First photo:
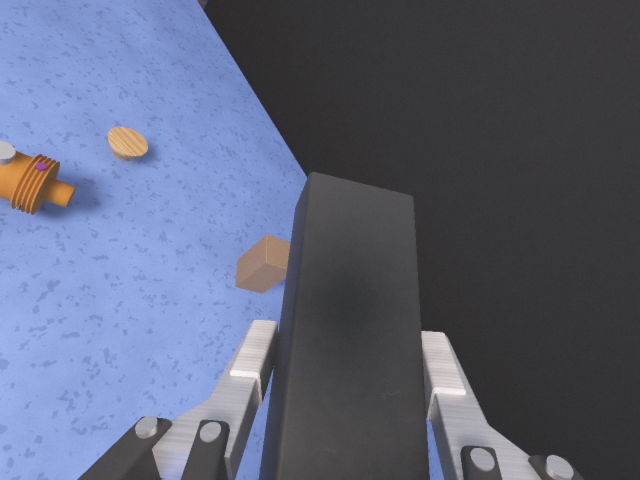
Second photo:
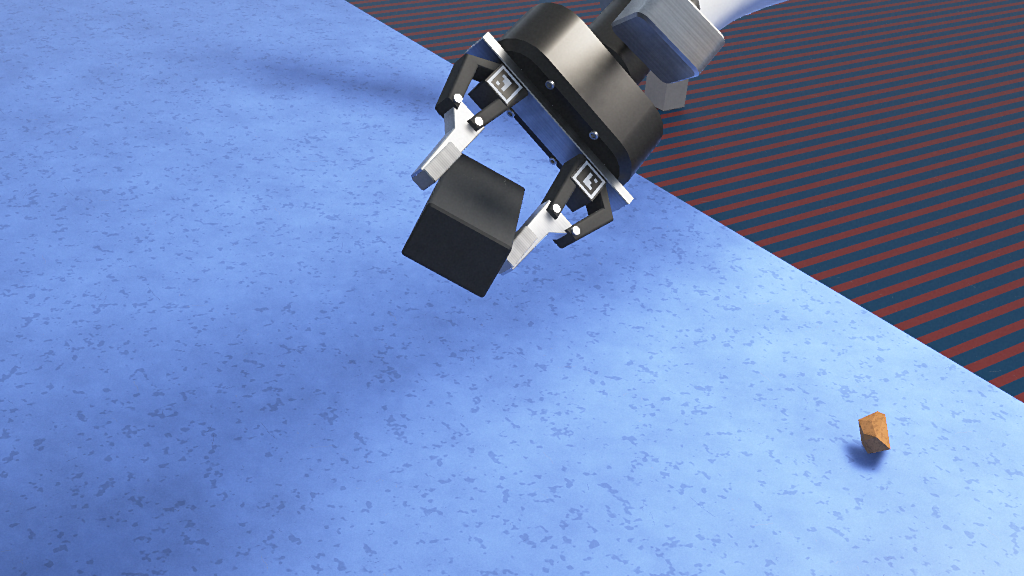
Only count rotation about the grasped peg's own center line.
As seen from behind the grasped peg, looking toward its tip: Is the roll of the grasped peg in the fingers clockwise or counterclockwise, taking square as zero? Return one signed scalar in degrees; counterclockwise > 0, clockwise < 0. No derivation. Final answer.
-19.3

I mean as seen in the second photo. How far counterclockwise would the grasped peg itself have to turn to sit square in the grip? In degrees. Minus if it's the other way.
-19.3

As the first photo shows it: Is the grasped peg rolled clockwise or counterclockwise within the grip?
clockwise

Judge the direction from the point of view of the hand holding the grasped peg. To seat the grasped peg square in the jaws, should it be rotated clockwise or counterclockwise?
counterclockwise
